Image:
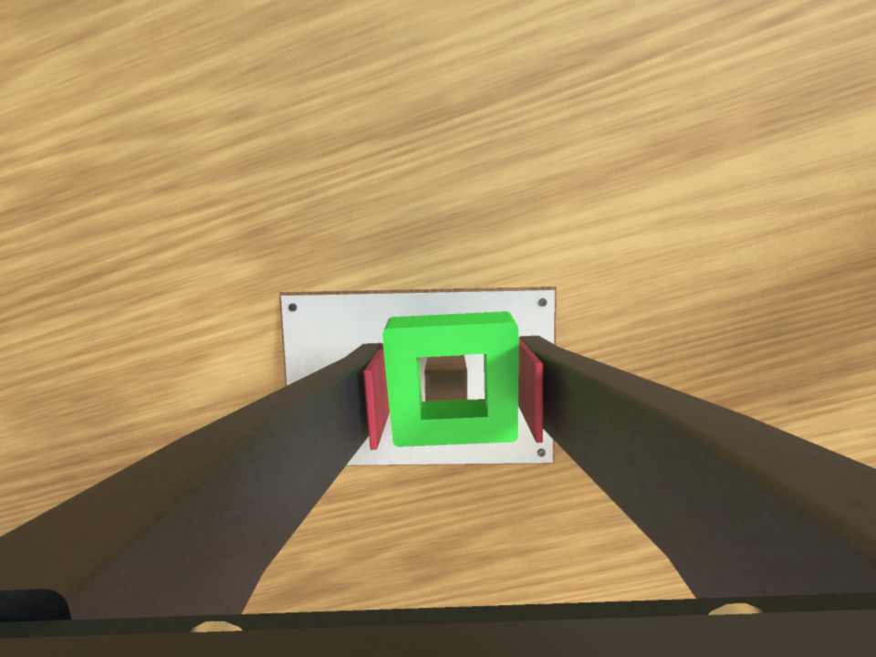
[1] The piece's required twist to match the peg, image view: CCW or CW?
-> CW

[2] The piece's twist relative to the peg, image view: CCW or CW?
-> CCW

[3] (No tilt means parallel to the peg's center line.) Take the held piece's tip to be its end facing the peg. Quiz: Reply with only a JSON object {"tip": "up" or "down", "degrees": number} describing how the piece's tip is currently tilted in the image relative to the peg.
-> {"tip": "up", "degrees": 11}

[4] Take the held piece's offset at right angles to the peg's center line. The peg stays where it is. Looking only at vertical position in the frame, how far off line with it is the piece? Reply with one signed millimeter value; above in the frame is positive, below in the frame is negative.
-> +13.0 mm

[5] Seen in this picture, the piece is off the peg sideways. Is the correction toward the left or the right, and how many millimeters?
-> Toward the left, 1.8 mm

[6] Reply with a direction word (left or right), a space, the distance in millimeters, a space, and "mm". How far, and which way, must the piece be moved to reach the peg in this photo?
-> left 1.8 mm

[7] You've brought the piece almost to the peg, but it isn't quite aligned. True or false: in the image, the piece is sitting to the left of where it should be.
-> False
